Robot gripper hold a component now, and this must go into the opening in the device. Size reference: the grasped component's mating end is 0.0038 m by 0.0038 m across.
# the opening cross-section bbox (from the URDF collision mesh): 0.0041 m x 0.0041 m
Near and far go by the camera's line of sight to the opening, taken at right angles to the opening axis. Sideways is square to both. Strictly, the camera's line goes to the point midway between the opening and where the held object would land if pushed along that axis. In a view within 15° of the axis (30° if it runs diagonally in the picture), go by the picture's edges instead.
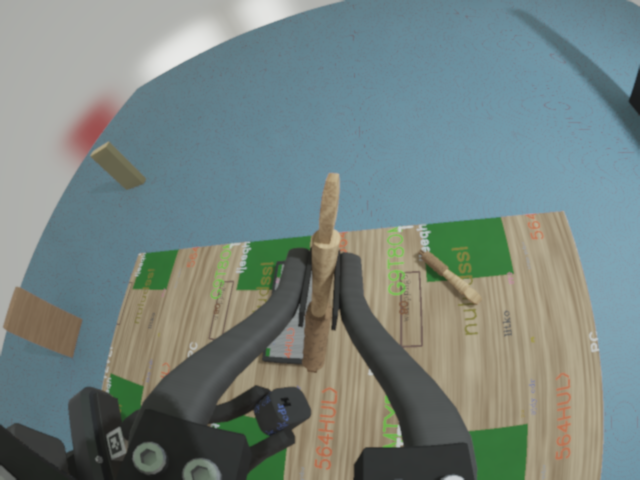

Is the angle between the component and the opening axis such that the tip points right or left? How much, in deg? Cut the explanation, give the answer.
22° right
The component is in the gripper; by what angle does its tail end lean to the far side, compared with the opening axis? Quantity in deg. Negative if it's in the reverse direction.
-21
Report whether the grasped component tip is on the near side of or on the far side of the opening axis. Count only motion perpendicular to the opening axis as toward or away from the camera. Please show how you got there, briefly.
Tip at (312, 368), opening at (285, 402)
Gap along the axis ≈ 21.2 mm
Pushed straight in, it lands at (285, 392)
Its miss has a component of 6.0 px to the far side
Scale that way ≈ 1.74 px/mm
Offset = 6.0 / 1.74 = 3.4 mm
Answer: far side
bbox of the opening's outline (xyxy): [280, 397, 291, 406]
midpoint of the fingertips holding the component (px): (324, 255)
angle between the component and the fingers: 90°
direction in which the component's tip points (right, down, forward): [-0.08, 0.86, 0.51]
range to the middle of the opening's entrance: 13.1 cm
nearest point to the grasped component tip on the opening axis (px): (313, 378)
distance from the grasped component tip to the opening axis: 4.7 mm
